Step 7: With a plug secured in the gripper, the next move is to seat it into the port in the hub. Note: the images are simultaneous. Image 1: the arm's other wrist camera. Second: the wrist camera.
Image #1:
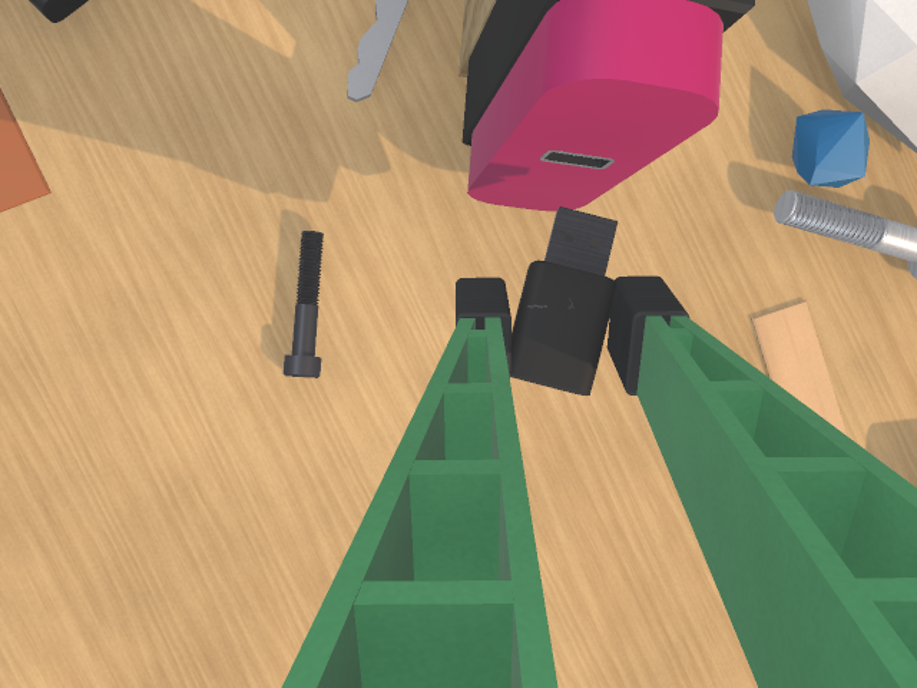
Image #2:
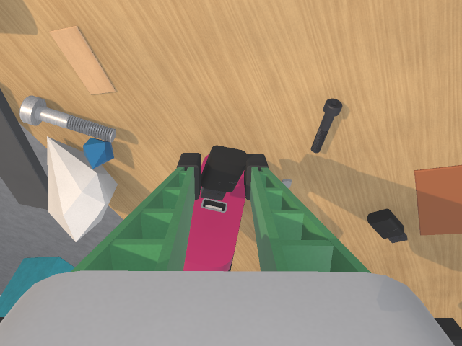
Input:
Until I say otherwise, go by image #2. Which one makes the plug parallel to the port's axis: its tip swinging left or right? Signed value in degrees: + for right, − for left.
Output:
+10

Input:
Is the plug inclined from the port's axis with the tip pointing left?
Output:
yes

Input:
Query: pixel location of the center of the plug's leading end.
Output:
(211, 195)

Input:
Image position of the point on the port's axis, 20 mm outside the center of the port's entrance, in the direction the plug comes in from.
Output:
(217, 184)

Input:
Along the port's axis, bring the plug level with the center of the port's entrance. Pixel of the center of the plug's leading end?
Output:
(209, 208)

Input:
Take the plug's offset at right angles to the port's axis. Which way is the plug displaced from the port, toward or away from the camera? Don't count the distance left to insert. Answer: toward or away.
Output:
toward

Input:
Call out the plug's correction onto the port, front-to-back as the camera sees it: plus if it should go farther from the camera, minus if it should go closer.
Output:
+2.2 mm

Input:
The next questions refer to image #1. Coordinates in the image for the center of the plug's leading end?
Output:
(586, 216)

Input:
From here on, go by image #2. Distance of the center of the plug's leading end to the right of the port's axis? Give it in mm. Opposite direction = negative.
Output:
-2.3

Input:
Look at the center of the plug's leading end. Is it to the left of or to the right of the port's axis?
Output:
left

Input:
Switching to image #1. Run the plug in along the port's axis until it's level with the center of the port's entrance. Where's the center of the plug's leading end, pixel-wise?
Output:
(590, 157)

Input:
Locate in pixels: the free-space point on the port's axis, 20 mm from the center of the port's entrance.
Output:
(570, 256)

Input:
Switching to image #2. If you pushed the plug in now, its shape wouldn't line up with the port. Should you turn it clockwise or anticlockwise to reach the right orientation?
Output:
Turn it clockwise.

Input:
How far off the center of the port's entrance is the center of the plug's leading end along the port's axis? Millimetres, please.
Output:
12.1 mm

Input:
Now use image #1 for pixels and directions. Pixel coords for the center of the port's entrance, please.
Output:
(577, 159)

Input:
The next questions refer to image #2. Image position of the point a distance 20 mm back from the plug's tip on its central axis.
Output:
(221, 174)

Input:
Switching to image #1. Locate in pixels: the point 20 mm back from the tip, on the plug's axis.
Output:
(563, 312)

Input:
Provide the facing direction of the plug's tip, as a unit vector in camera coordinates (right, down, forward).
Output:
[0.25, -0.96, 0.09]

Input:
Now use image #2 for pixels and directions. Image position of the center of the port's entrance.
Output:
(214, 205)

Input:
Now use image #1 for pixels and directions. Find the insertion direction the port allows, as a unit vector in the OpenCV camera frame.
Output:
[0.08, -0.99, 0.07]

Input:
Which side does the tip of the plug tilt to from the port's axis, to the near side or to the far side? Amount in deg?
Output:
3° to the far side

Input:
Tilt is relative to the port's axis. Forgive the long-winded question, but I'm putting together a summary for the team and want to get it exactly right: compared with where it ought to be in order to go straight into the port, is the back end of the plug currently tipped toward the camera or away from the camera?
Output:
Toward
